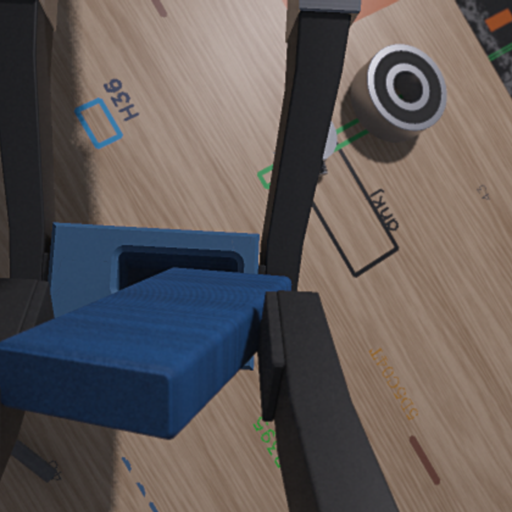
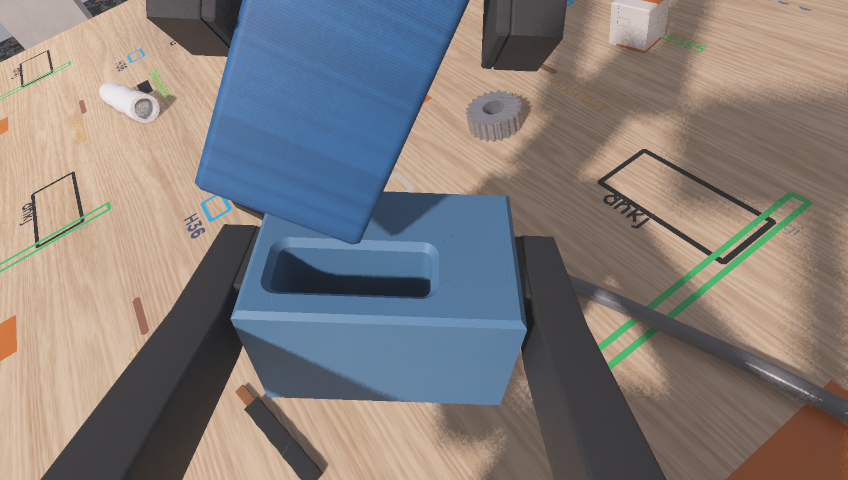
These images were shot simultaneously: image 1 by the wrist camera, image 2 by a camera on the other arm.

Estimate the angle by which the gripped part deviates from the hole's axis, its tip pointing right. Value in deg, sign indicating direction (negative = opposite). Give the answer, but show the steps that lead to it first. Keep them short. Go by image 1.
Tip at [228, 292]
50 mm back along its center line: [139, 350]
If it were straight, that would be at [250, 260]
The difference has a component of 110.8 px left
At about 5.53 px/mm, that's 110.8 / 5.53 = 20.0 mm
Its tail end leans asin(20.0 / 50) = 24° that way, so its tip points right
=> 24
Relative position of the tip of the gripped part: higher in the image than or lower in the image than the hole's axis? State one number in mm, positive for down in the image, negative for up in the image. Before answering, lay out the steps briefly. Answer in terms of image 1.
Tip at [228, 292], hole at [177, 275]
Gap along the axis ≈ 11.4 mm
Pushed straight in, it lands at [225, 297]
Its miss has a component of 22.5 px down in the image
Scale that way ≈ 3.56 px/mm
Offset = 22.5 / 3.56 = 6.3 mm
=> 6.3
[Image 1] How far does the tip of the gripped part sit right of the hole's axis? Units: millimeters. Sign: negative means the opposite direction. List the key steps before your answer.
Tip at [228, 292], hole at [177, 275]
Gap along the axis ≈ 11.4 mm
Pushed straight in, it lands at [225, 297]
Its miss has a component of 48.2 px right
Scale that way ≈ 3.59 px/mm
Offset = 48.2 / 3.59 = 13.4 mm
=> 13.4
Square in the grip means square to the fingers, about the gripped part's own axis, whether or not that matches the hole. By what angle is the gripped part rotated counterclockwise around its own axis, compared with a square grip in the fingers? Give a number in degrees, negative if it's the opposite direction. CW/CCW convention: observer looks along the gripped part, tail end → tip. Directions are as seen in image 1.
3
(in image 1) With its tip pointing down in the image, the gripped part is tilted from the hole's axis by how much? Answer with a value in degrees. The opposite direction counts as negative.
-18
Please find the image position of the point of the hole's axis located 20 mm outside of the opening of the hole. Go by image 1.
[176, 263]
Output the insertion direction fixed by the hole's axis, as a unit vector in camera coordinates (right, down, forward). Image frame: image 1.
[0.01, 0.11, 0.99]
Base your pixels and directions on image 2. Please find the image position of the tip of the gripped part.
[283, 207]
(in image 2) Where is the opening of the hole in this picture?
[352, 266]
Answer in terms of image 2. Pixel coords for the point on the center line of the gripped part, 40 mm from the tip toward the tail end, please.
[354, 11]
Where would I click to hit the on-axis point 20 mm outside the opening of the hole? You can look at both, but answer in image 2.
[344, 198]
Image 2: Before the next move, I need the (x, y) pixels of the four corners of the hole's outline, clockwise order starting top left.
[279, 242], [431, 247], [431, 292], [266, 286]
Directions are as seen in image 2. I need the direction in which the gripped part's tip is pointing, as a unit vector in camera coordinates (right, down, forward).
[-0.42, 0.81, 0.42]
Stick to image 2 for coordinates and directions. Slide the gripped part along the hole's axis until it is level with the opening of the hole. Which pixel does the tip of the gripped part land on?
[293, 244]
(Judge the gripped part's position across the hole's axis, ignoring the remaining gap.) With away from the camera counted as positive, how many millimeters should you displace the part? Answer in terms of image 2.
-9.3 mm
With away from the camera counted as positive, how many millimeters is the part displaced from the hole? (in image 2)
9.3 mm
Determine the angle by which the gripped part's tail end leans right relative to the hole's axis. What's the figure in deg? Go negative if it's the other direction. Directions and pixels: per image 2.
28
